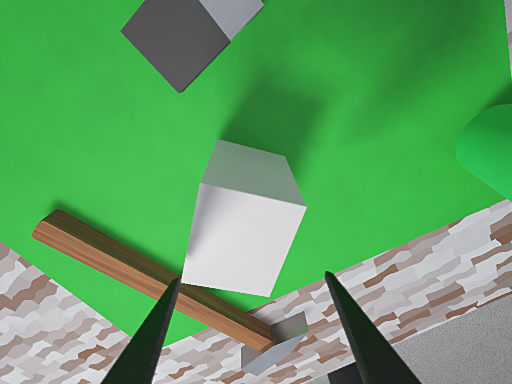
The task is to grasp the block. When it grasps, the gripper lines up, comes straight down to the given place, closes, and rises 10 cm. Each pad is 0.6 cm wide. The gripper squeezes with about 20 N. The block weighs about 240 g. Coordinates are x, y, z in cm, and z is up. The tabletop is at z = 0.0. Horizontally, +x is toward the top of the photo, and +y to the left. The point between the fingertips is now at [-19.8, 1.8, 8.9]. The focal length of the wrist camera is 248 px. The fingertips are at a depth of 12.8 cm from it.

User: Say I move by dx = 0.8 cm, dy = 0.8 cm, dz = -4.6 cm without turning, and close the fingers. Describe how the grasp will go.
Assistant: It's held firmly, and lifts cleanly.
